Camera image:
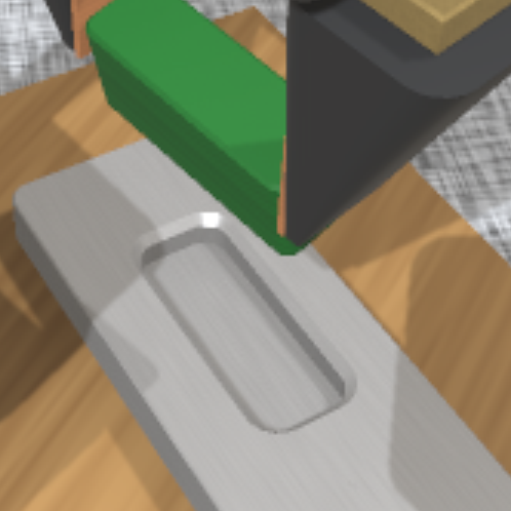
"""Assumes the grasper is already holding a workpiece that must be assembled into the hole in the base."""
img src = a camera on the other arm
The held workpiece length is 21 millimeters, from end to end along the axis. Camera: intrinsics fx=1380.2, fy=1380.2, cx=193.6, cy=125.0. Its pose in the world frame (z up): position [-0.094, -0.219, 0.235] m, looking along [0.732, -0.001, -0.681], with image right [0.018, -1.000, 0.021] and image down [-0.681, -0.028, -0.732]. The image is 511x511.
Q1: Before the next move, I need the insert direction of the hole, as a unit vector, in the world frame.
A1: [0.00, 0.00, -1.00]
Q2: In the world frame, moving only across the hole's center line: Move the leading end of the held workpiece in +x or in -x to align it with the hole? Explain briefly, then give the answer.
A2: Move right ≈ 4.7 mm, along [-0.05, -1.00, 0.00]
Move away from the camera ≈ 3.1 mm, along [1.00, -0.05, 0.00]
x: 4.7 × -0.05 + 3.1 × 1.0 = 2.9 mm
Final answer: +x
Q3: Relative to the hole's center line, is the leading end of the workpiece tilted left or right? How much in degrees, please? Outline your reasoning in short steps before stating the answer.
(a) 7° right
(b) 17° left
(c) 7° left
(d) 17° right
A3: Leading end at [223, 149]
20 mm back along its center line: [210, 80]
If it were straight, that would be at [227, 60]
The difference has a component of 15.5 px left
At about 6.23 px/mm, that's 15.5 / 6.23 = 2.5 mm
Its upper end leans asin(2.5 / 20) = 7° that way, so its leading end points right
Final answer: a
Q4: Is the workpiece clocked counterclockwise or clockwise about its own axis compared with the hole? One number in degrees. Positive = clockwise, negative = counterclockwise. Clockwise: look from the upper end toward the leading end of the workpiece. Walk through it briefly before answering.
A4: Across its leading end, its midline runs from [192, 174] to [253, 124]
Matched to the hole, that would run from [187, 169] to [258, 129]
So it's rolled about 11° counterclockwise
Final answer: -11
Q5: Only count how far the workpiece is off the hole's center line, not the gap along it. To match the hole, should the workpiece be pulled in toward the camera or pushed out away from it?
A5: Pushed out
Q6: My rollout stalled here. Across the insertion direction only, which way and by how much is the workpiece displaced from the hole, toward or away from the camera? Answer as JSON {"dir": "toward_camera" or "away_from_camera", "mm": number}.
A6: {"dir": "toward_camera", "mm": 3.1}
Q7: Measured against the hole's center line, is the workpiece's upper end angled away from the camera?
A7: no
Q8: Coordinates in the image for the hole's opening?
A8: [239, 314]
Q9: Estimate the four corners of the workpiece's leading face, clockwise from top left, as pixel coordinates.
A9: [105, 98], [165, 51], [350, 204], [288, 259]
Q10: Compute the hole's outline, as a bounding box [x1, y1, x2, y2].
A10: [143, 219, 345, 422]
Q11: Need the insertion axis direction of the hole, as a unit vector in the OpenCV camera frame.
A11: [-0.02, 0.73, 0.68]
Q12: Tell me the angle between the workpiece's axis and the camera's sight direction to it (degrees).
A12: 34°
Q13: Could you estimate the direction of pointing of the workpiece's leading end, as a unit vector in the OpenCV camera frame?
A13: [0.12, 0.56, 0.82]
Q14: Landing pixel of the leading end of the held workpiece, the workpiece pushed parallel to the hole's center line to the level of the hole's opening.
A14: [214, 325]
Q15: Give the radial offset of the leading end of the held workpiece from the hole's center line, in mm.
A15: 5.7 mm
